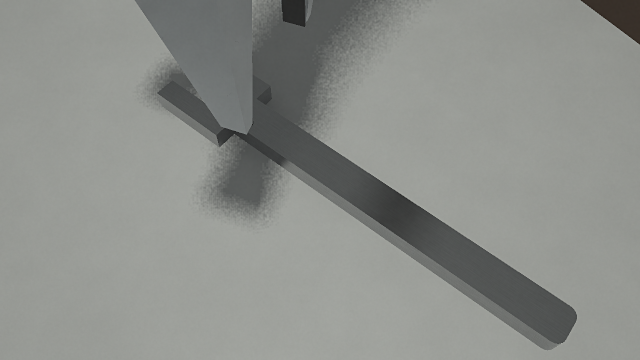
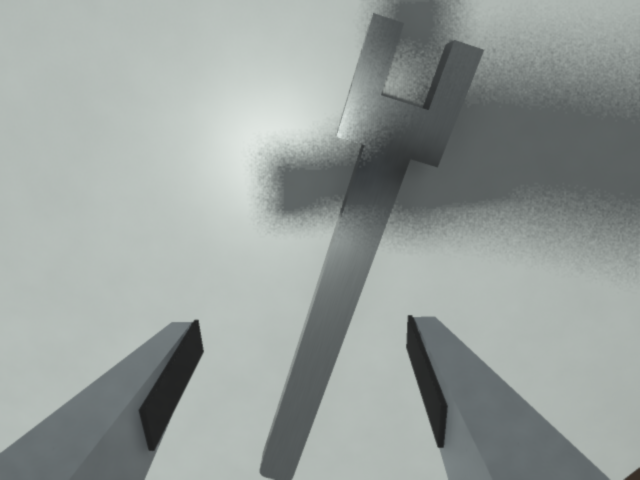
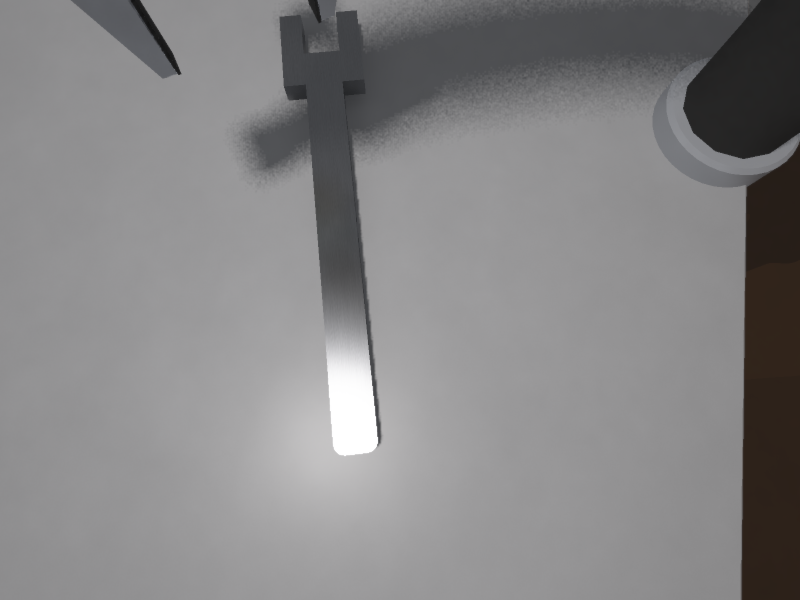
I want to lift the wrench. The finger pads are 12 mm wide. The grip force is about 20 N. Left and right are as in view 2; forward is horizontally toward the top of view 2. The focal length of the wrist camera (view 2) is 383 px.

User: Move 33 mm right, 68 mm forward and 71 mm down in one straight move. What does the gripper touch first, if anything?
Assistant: Nothing

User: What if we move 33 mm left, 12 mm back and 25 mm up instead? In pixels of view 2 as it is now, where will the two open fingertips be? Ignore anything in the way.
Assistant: (51, 427) and (292, 423)

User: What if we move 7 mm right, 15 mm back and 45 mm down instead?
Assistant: (252, 306) and (399, 303)
